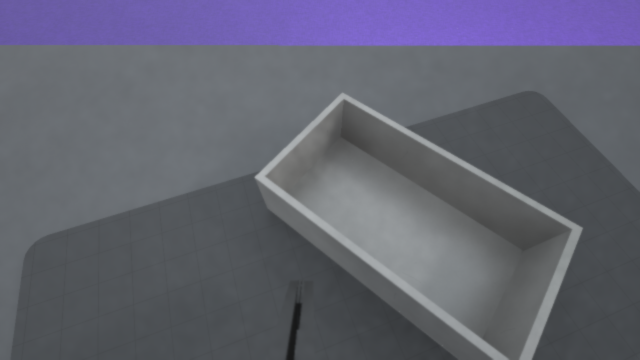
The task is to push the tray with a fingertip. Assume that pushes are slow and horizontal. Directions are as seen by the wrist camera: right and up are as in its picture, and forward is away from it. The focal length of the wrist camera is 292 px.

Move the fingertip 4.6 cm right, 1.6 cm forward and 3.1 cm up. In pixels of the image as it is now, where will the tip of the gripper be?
[390, 223]

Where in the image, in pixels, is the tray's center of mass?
[398, 220]

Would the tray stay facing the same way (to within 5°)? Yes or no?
Yes

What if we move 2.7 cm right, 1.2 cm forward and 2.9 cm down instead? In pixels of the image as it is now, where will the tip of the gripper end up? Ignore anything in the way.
[355, 339]

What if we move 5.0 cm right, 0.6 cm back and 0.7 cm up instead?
[410, 283]

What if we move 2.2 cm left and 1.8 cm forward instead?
[264, 278]
